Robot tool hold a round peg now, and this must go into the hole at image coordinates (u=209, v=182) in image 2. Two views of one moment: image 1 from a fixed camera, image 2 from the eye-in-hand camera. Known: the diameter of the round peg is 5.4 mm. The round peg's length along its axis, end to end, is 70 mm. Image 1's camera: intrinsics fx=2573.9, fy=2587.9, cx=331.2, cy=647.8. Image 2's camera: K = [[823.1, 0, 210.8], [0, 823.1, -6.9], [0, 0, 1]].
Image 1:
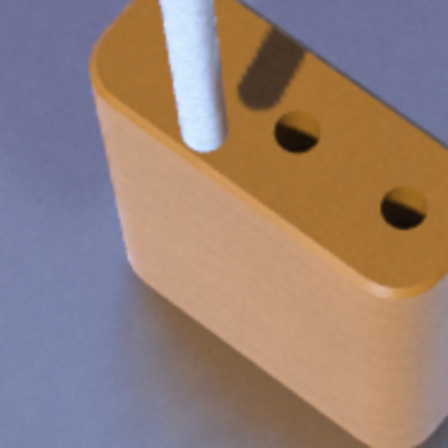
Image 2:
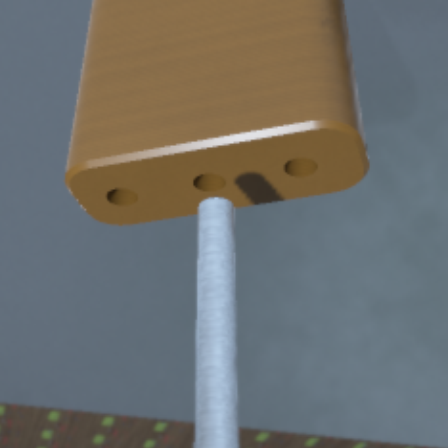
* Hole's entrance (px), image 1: (297, 132)
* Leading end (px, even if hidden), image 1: (205, 131)
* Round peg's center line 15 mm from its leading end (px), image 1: (196, 66)
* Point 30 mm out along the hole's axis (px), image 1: (290, 2)
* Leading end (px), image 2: (216, 204)
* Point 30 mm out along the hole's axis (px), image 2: (207, 360)
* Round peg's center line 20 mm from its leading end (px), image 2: (216, 335)
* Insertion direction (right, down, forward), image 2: [0.01, -0.69, 0.72]
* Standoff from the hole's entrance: 11 mm
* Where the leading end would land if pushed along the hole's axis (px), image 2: (216, 142)
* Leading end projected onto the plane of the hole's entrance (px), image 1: (210, 176)
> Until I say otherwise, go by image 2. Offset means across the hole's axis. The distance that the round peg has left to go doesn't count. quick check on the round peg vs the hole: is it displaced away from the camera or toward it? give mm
toward the camera, 12 mm
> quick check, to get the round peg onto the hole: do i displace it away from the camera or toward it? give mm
away from the camera, 12 mm
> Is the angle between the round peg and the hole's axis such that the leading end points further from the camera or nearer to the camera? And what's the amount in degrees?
0 degrees
